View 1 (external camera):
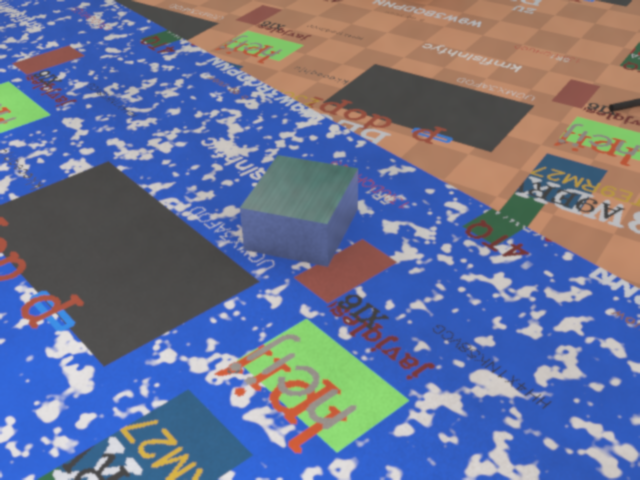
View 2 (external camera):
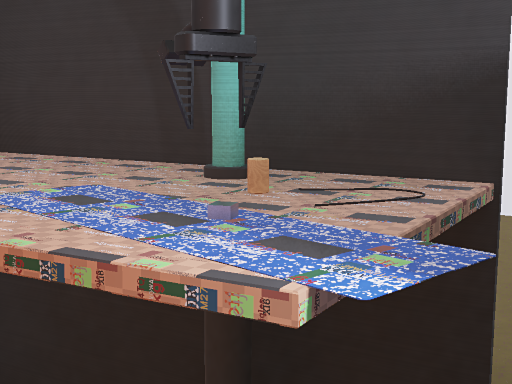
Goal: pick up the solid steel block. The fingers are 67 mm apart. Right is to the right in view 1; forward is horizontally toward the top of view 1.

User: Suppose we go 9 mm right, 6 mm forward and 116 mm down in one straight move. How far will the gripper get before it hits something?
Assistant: About 106 mm
